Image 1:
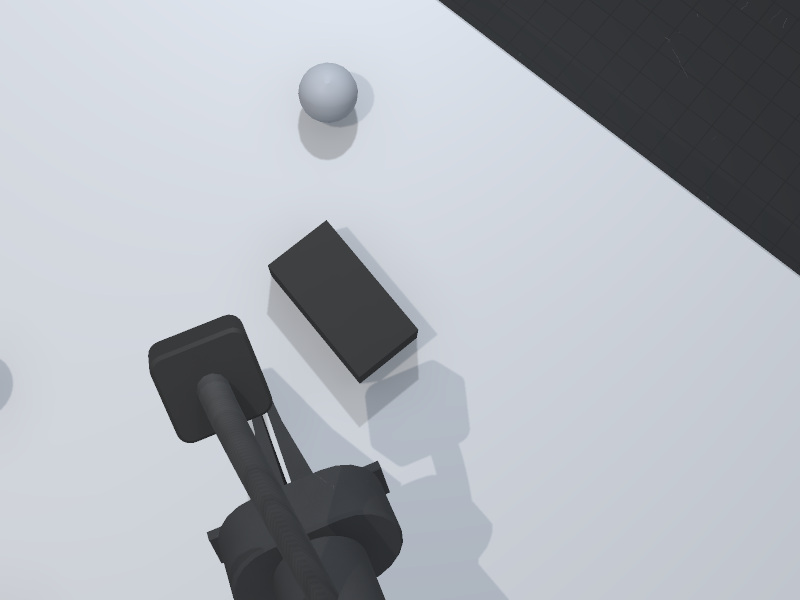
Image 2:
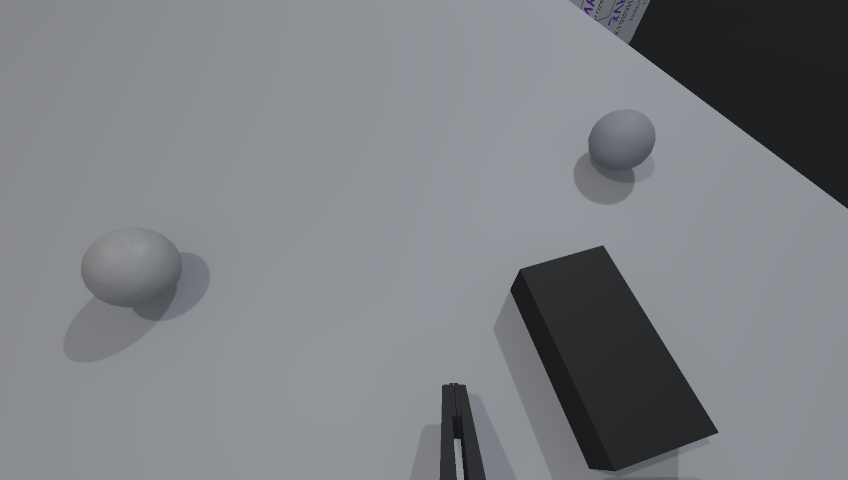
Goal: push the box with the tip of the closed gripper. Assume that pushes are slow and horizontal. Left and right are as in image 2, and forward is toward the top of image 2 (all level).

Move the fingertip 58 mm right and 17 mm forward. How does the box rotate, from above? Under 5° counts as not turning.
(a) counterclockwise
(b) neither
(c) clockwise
b

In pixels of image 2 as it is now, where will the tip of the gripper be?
(580, 353)

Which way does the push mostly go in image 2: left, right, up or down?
right

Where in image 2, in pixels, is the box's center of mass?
(596, 349)

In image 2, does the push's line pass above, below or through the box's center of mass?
Through it
